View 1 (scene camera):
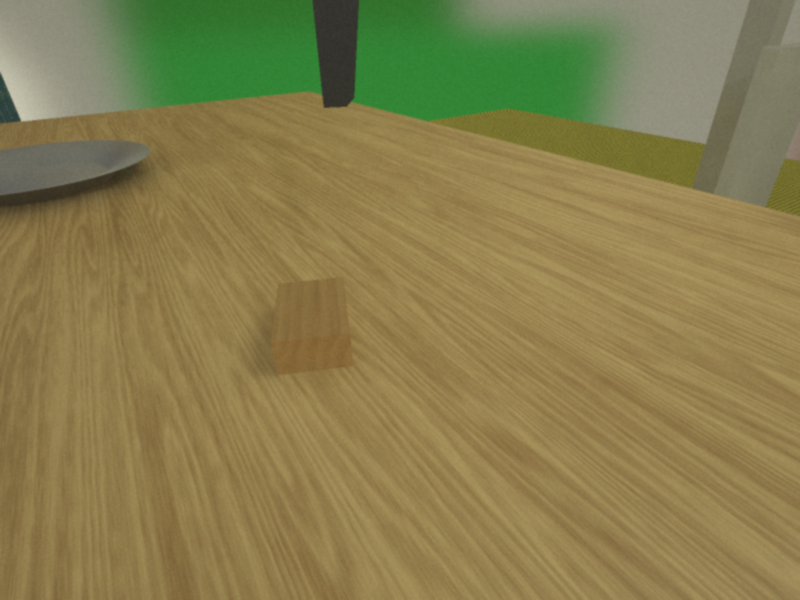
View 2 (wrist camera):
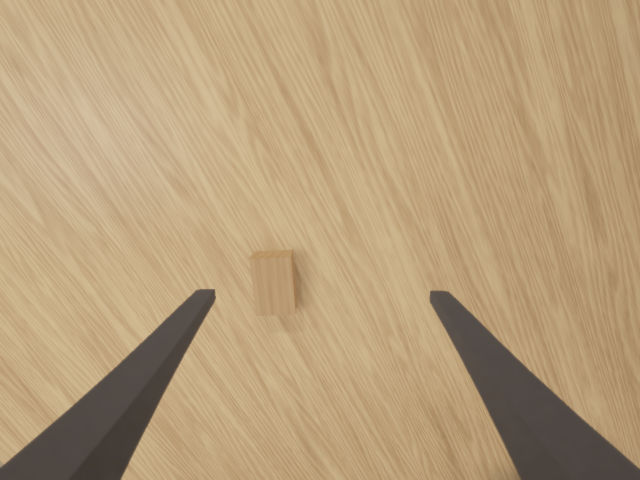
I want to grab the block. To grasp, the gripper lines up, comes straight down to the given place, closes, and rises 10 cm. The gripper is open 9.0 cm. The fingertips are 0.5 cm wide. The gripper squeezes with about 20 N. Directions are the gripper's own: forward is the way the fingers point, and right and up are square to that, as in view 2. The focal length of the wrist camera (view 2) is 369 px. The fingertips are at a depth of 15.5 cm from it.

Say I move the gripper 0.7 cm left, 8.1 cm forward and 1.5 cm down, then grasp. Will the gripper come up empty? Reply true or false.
true

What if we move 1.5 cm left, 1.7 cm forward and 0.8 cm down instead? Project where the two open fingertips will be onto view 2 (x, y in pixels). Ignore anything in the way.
(196, 292) and (386, 294)

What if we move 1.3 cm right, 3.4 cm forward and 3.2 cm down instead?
(262, 319) and (431, 320)

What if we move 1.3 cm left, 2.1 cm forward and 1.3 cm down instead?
(202, 297) and (388, 298)

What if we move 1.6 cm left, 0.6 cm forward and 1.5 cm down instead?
(187, 316) and (388, 318)

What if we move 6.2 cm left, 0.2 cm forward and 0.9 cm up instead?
(66, 272) and (280, 273)

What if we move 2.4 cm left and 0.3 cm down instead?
(159, 299) and (372, 301)

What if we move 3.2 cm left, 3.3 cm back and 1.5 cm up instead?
(86, 297) and (363, 299)
